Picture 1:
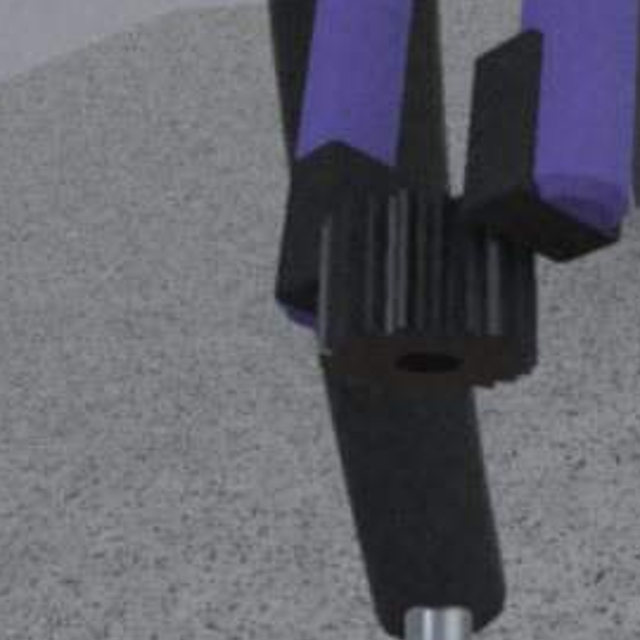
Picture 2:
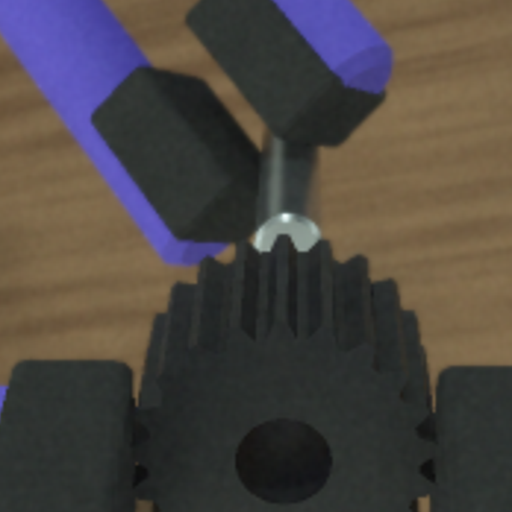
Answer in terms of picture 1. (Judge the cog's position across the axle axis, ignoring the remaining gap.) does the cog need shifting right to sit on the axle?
yes
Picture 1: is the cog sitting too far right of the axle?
no
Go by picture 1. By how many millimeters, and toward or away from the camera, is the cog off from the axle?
1.4 mm toward the camera.
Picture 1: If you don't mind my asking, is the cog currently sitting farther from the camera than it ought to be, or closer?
closer
